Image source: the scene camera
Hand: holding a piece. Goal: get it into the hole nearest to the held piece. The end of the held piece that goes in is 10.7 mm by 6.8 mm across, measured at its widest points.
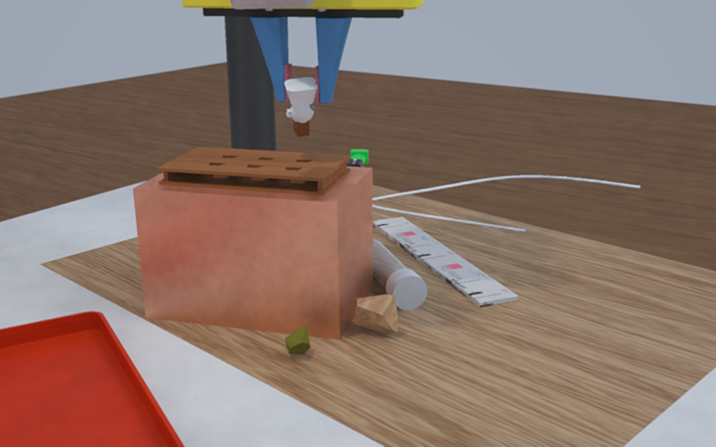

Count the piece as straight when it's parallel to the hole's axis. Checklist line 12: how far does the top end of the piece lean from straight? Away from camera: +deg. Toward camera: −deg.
-23°
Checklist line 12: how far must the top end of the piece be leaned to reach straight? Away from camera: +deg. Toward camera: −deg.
23°
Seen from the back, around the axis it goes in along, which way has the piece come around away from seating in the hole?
Counterclockwise
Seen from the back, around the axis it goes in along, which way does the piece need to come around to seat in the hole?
Clockwise
